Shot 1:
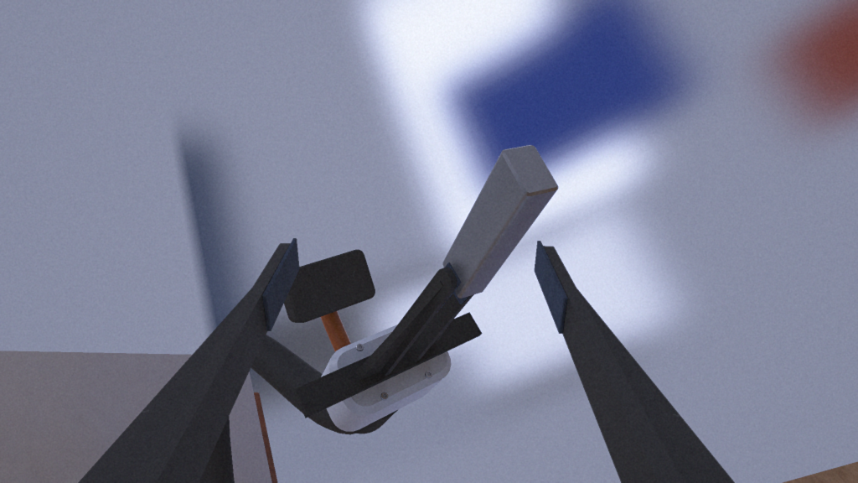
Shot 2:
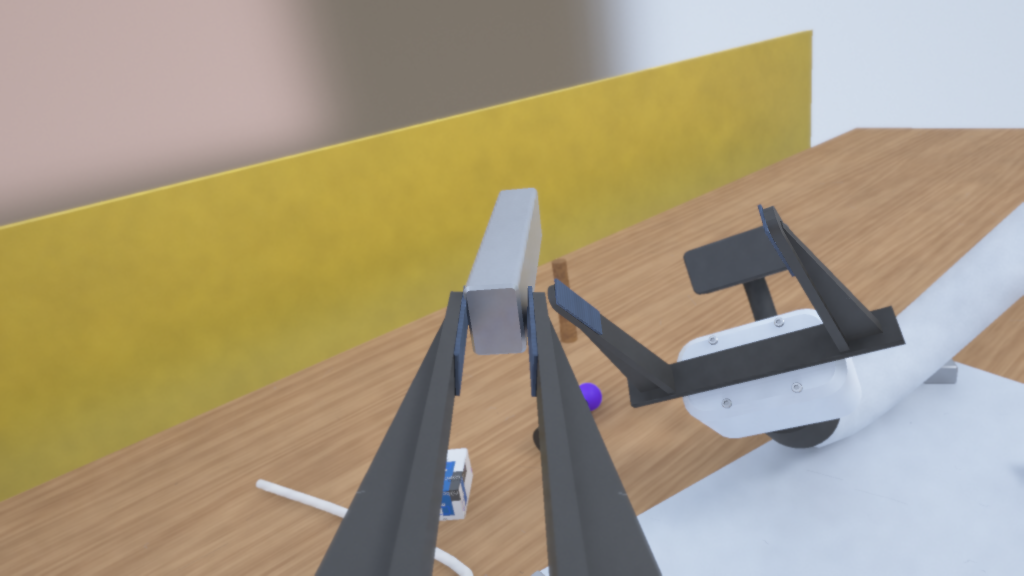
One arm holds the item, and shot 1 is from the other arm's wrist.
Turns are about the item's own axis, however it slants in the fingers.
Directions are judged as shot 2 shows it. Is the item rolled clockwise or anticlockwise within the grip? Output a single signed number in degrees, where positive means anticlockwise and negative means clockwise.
+8

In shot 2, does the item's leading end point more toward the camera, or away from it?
away

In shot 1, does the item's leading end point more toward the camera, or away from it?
toward

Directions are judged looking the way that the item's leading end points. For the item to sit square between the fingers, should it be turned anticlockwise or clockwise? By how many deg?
8° clockwise
